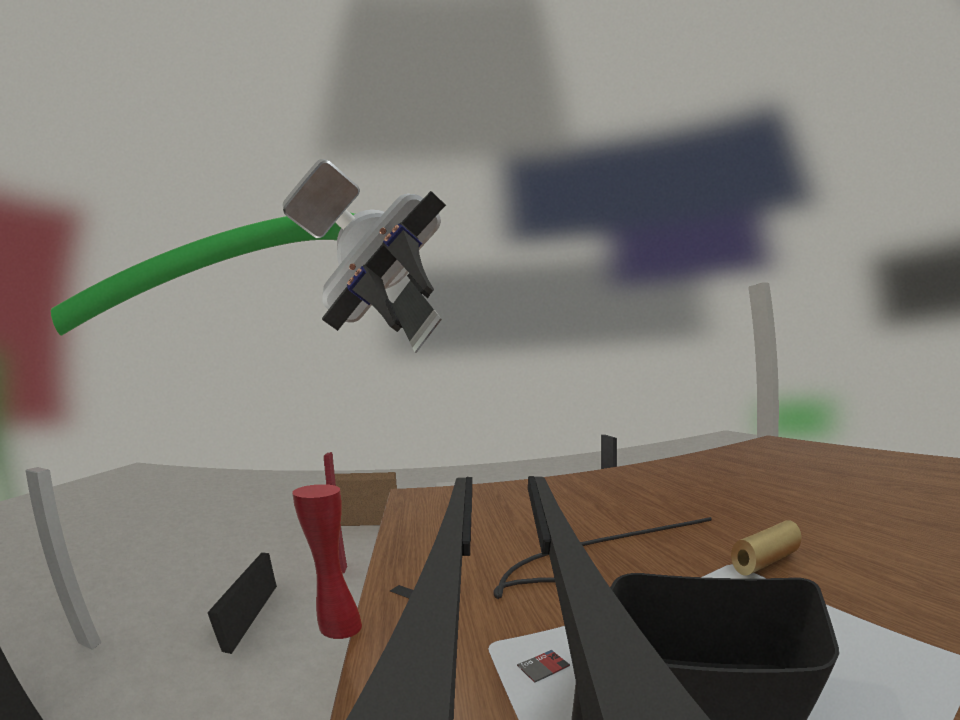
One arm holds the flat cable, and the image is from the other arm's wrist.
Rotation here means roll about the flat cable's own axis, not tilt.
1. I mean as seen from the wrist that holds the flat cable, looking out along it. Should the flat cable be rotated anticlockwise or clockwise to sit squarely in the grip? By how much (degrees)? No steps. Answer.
Anticlockwise, 4 degrees

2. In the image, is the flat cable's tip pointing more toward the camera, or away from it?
Toward

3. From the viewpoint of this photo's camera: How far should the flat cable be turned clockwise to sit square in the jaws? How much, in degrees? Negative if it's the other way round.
4

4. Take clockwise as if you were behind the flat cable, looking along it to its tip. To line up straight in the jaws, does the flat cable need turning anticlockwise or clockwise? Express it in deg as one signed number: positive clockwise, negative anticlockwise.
-4
